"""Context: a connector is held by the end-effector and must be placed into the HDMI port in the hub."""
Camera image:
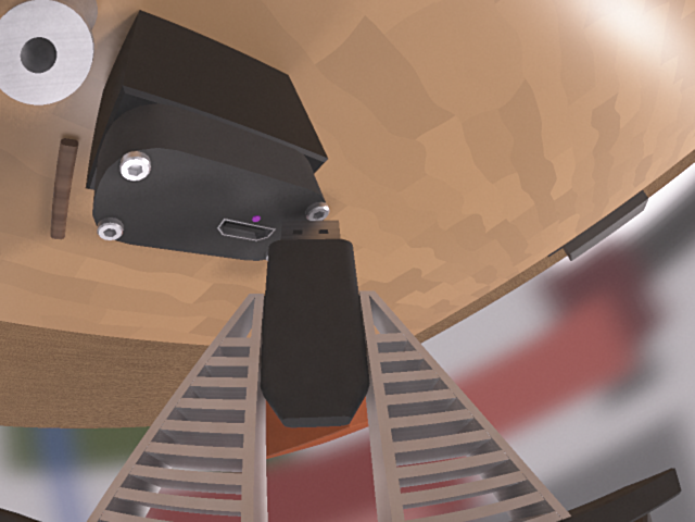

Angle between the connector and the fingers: 0 degrees
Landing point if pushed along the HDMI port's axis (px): x=306, y=214
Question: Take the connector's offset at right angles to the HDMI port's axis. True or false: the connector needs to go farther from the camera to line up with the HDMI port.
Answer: False
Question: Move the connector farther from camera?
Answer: No
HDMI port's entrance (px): x=245, y=231
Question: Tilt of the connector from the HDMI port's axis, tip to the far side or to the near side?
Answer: Far side
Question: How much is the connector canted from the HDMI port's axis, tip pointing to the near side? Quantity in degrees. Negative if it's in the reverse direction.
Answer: -14
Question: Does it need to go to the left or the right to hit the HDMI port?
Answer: left
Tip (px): x=310, y=226
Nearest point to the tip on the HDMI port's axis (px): x=248, y=243
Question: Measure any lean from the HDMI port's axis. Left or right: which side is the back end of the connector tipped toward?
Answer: Left
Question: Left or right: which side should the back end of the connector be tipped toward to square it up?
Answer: Right
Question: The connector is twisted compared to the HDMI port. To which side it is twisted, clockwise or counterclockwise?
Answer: Counterclockwise
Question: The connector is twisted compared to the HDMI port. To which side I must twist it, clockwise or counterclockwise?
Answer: Clockwise
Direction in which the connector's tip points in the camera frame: [-0.08, -0.75, 0.66]
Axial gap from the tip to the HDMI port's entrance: 4 mm
